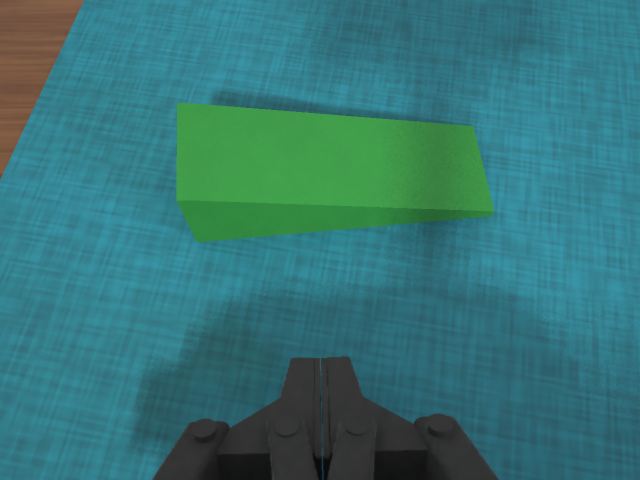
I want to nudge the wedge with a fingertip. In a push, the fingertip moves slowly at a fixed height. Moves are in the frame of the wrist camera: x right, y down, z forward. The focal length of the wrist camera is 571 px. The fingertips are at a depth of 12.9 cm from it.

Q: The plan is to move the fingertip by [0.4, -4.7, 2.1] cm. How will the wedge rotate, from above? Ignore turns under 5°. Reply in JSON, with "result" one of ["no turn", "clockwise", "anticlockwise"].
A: {"result": "anticlockwise"}

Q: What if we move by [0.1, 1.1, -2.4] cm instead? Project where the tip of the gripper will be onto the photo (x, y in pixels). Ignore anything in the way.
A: [327, 467]

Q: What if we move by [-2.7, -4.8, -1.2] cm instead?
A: [190, 156]

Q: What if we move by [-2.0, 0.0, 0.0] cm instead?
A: [230, 378]

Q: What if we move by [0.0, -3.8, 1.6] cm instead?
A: [320, 213]
